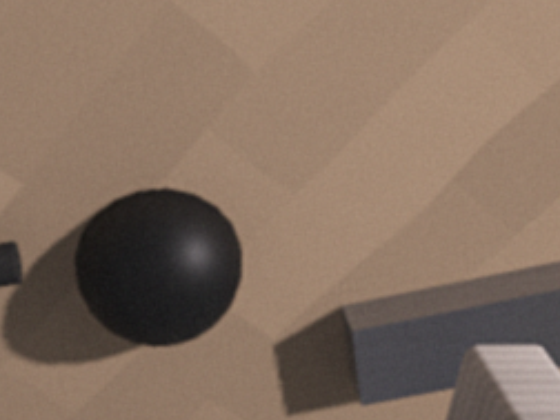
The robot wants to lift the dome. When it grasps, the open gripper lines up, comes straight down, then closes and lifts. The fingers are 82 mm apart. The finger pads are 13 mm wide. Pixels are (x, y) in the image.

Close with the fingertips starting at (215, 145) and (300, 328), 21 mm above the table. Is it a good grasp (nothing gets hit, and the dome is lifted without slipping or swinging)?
No.
